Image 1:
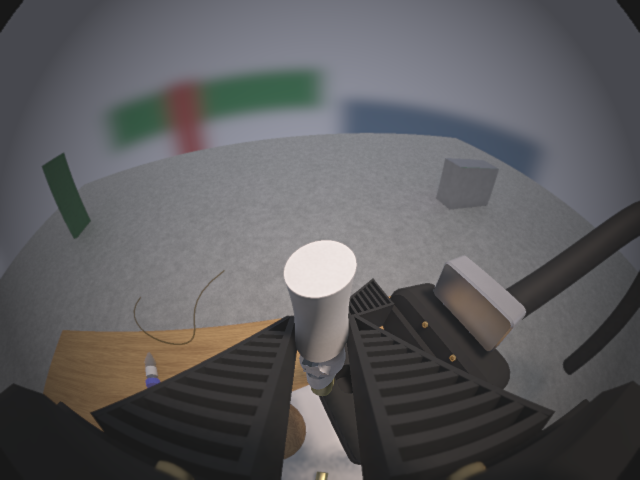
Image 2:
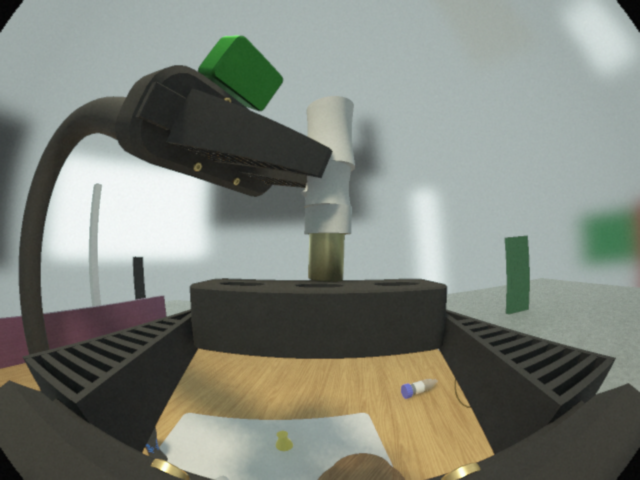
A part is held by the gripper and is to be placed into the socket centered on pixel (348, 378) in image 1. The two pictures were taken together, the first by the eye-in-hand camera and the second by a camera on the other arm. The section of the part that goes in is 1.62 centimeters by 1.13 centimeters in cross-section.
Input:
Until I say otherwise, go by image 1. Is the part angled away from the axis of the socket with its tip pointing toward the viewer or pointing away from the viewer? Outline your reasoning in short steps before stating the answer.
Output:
If it were straight, the part would be seen about 21° from end-on
It's seen about 23° from end-on
Its back end leans 23 - 21 = 2° away from the viewer, so its tip points toward the viewer
Final answer: Toward
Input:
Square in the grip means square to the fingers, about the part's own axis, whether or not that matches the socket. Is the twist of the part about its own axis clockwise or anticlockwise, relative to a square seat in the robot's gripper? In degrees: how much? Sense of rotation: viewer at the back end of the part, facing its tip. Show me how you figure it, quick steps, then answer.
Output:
Across its tip, its midline runs from [313, 380] to [332, 385]
Square in the fingers, that would run from [313, 383] to [333, 383]
So it's rolled about 17° clockwise
Final answer: Clockwise, 17 deg
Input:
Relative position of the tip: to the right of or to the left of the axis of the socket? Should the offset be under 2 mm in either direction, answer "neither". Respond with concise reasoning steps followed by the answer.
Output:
Tip at [323, 383], socket at [348, 378]
Gap along the axis ≈ 0.4 mm
Pushed straight in, it lands at [323, 383]
Its miss has a component of 25.0 px to the left
Scale that way ≈ 1.84 px/mm
Offset = 25.0 / 1.84 = 13.6 mm
Final answer: Left
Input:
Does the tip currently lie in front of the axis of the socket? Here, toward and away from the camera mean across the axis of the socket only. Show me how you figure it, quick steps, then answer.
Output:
Image 1: tip at [323, 383], socket at [348, 378]
Image 2: tip at [325, 279], socket at [319, 284]
Let g be the gap along the axis, d the offset away from image 1's camera, and s the offset to the right in image 1
s ≈ -13.6 mm
In image 1 it looks -5.7 mm out along the axis: 0.38 g + 0.92 d + 0.12 s = -5.7
In image 2 it looks 2.2 mm out along the axis: 0.99 g - 0.06 d - 0.11 s = 2.2
Solving: g = 0.4 mm, d = -4.6 mm
Final answer: Yes
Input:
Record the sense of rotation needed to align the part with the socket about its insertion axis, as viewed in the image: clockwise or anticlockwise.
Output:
anticlockwise
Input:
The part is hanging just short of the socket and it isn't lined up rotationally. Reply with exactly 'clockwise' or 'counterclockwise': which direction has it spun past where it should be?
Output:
clockwise
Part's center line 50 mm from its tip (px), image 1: [322, 332]
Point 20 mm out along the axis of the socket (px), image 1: [352, 363]
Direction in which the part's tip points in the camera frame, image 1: [0.02, 0.84, 0.54]
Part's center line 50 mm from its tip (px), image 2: [328, 168]
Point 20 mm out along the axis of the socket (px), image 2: [319, 231]
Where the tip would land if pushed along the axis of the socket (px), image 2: [325, 280]
